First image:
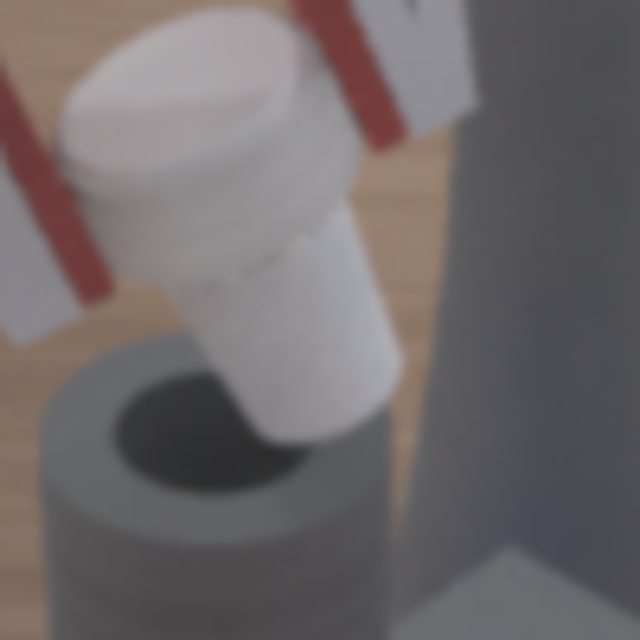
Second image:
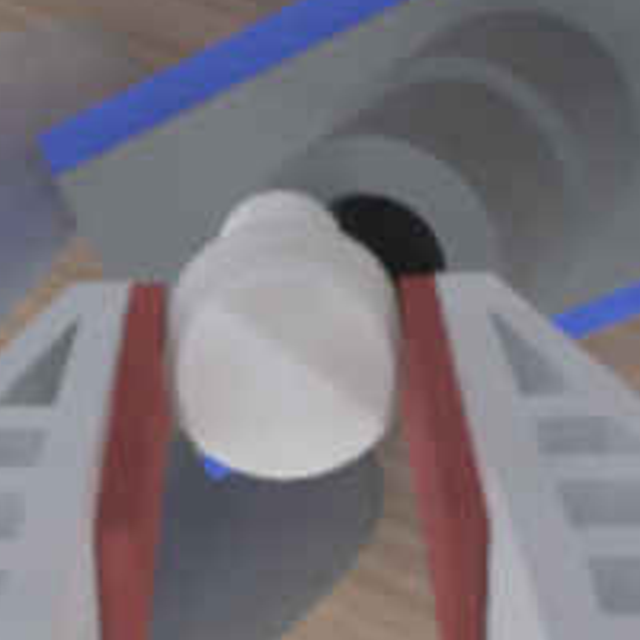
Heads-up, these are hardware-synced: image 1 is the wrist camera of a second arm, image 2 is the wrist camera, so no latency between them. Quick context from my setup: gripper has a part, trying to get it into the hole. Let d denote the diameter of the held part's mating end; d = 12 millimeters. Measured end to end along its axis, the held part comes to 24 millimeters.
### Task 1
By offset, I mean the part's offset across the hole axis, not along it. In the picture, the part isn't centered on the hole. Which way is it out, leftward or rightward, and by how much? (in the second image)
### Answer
Leftward, 6.4 mm

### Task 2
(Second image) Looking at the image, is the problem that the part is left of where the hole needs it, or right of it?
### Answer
It's left of it.

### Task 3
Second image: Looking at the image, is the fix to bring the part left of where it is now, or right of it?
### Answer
The fix is to bring it right.

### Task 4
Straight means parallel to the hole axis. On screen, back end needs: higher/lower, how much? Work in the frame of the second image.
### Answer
Higher, 4°

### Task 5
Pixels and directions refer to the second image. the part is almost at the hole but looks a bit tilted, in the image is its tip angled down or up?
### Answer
its tip is angled up.

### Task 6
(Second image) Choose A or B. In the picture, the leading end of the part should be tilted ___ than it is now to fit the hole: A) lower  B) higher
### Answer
A

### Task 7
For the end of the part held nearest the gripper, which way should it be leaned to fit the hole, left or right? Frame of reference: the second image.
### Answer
left

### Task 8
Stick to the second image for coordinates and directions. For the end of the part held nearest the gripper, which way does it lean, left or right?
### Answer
right

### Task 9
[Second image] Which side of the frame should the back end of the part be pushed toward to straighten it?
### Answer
Left

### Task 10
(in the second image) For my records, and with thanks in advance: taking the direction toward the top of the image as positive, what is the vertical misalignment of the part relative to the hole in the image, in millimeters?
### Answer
+1.9 mm

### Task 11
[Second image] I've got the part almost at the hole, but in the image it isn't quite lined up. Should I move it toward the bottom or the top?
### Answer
bottom
